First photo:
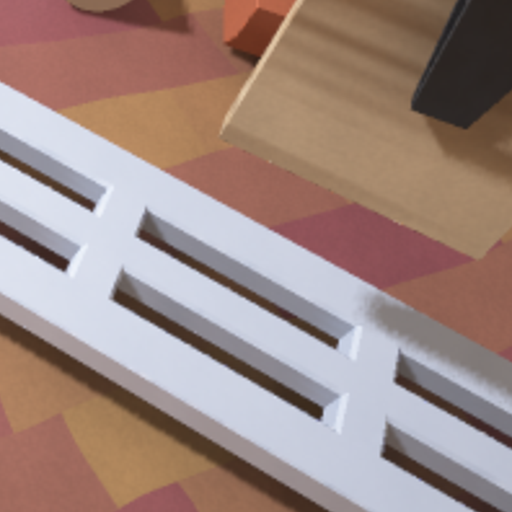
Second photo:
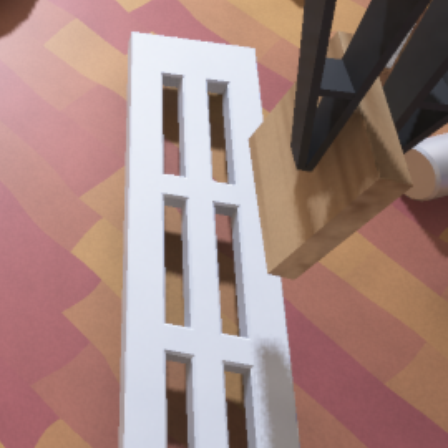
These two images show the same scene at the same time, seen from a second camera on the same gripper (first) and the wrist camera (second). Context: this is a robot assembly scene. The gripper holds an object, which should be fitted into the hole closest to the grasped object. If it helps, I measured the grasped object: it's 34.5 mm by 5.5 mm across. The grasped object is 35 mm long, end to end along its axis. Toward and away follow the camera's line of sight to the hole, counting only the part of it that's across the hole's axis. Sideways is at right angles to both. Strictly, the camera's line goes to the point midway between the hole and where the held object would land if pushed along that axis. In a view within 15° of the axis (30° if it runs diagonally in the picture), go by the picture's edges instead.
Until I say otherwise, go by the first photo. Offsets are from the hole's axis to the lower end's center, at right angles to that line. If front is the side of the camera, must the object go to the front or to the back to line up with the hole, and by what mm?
To the back, 2.9 mm.
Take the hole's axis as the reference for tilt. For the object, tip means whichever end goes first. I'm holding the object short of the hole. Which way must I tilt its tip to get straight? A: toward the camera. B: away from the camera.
B
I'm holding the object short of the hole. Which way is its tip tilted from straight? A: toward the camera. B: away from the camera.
A
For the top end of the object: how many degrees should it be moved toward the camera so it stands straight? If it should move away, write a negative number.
+4°
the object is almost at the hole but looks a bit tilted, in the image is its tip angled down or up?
its tip is angled down.
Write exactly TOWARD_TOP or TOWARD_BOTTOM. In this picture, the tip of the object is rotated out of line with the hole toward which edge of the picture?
TOWARD_BOTTOM
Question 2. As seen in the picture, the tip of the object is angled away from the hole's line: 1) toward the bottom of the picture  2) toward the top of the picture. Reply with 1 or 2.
1
